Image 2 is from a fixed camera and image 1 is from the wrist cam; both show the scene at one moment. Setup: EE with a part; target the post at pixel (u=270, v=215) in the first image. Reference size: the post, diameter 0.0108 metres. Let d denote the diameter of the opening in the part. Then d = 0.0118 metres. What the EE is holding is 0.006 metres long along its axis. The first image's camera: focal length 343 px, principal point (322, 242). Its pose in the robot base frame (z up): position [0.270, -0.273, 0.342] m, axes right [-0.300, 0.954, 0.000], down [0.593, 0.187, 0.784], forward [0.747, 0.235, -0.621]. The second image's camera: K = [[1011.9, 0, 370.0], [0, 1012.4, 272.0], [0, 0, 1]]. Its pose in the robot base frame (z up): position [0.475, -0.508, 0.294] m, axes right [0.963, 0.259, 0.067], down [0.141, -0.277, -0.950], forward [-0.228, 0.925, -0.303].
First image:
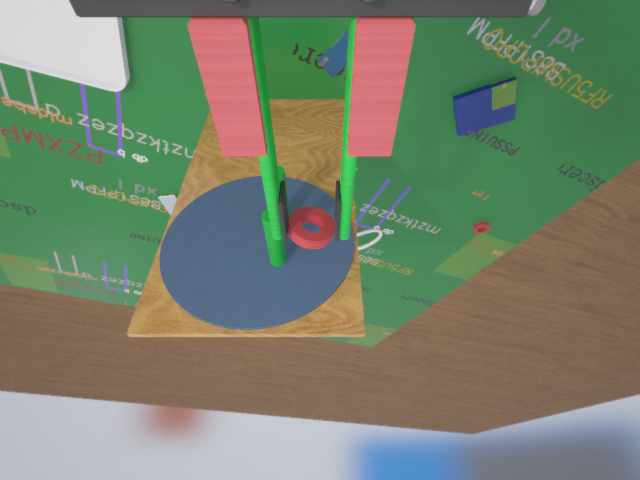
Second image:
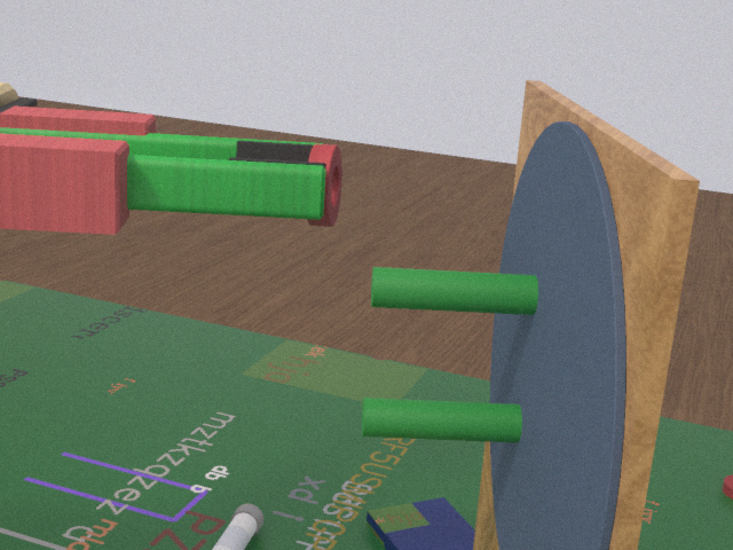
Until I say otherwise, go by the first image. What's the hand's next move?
Swing the part's rear end 11° left, pivoting on its leading end. Move the part 19.9 mm left and 24.7 mm farther from the camera. Then guide it straight on.
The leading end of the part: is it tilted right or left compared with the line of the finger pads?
left
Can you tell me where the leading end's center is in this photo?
(310, 231)
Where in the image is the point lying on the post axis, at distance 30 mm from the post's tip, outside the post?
(263, 173)
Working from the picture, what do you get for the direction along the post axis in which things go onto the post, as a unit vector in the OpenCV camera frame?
[0.00, 0.62, 0.78]
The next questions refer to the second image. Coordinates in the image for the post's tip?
(372, 287)
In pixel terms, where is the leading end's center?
(335, 186)
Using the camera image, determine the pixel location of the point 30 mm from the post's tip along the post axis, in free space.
(260, 281)
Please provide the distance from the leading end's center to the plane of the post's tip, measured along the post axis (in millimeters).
11.0
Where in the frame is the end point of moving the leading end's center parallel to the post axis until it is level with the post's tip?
(374, 188)
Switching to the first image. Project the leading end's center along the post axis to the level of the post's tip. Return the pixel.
(311, 245)
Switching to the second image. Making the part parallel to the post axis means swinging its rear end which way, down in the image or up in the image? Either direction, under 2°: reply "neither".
neither
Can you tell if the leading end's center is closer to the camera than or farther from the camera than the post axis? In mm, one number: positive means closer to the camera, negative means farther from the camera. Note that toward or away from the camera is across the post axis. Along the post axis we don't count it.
-16.6
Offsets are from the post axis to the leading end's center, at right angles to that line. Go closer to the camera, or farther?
Closer.
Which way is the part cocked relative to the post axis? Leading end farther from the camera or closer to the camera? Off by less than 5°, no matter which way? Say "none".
closer
